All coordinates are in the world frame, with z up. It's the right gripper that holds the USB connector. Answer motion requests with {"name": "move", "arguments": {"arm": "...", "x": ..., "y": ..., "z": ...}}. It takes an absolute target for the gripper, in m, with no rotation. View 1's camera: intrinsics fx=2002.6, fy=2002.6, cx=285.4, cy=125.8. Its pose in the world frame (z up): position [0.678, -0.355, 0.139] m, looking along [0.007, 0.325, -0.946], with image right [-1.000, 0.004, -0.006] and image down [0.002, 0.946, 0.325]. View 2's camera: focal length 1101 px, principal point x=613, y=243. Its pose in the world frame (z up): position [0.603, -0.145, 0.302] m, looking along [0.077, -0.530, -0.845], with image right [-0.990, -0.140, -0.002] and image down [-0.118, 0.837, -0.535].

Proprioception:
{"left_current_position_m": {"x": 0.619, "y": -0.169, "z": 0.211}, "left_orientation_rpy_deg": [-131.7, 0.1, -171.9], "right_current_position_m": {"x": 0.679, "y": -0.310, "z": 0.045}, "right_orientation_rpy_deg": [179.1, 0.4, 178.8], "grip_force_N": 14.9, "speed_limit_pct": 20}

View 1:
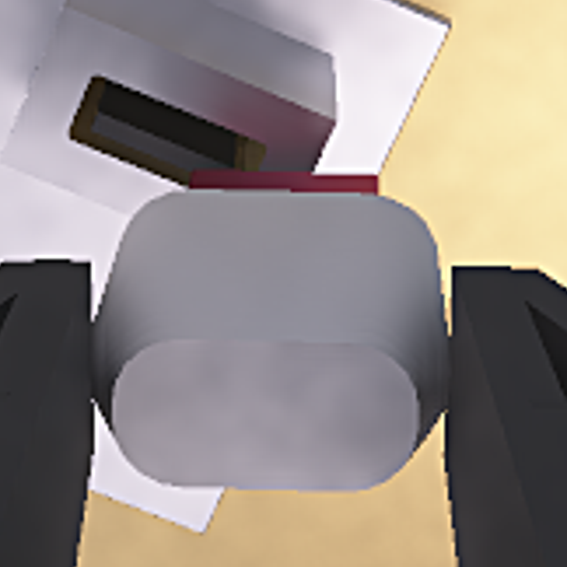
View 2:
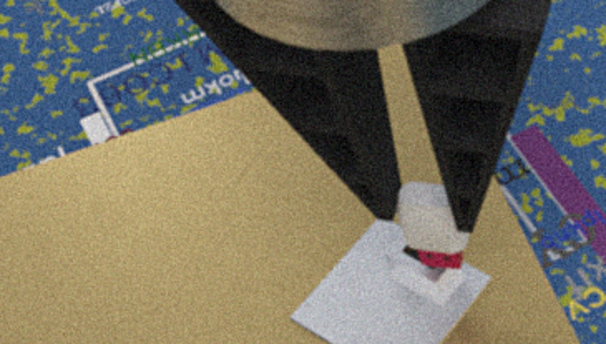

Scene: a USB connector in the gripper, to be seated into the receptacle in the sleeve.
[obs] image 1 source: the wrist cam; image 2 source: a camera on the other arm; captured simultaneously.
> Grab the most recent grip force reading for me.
14.9 N

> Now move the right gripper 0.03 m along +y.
{"name": "move", "arguments": {"arm": "right", "x": 0.679, "y": -0.280, "z": 0.045}}
